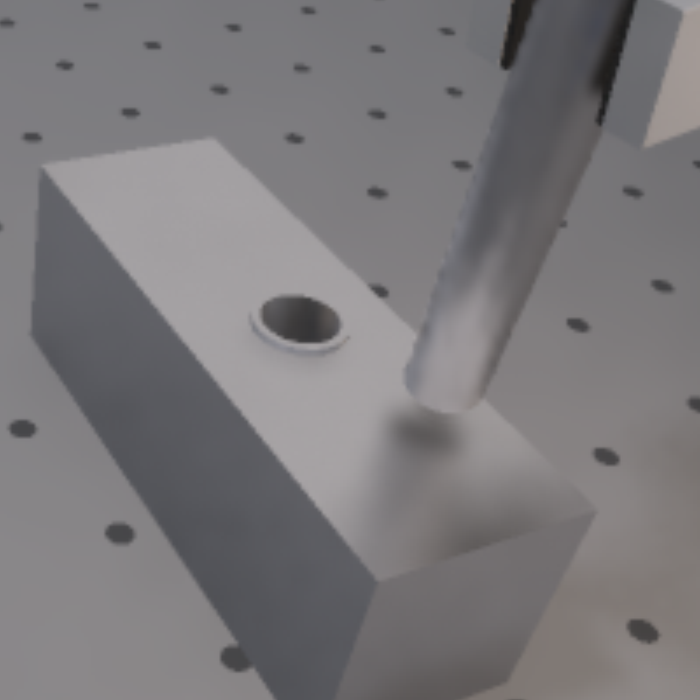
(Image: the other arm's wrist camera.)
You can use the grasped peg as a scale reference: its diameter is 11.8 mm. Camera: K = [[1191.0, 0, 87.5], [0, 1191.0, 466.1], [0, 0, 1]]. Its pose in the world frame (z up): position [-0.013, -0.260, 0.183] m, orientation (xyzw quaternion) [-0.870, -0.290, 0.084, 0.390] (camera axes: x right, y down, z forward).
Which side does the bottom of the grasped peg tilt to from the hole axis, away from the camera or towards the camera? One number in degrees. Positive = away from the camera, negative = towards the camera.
13
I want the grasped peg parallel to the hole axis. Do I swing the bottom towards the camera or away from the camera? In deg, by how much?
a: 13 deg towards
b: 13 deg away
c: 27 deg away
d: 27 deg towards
a
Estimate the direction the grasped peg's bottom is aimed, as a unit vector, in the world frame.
[-0.06, 0.21, -0.97]
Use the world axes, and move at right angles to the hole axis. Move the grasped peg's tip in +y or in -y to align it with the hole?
+y
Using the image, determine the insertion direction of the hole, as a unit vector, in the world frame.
[0.00, 0.00, -1.00]
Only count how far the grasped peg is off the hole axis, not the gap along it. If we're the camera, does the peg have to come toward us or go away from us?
away from us
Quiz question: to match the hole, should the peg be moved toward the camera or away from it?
Away from it
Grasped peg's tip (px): (444, 380)
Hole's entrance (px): (300, 318)
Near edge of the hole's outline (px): (291, 341)
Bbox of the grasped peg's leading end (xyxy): [403, 349, 485, 413]
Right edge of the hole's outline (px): (340, 329)
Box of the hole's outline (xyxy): [260, 295, 341, 343]
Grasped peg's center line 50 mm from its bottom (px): (557, 98)
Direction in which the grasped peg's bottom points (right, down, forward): [-0.01, 0.57, 0.82]
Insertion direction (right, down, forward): [-0.08, 0.73, 0.68]
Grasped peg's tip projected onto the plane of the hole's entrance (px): (437, 400)
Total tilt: 13 deg
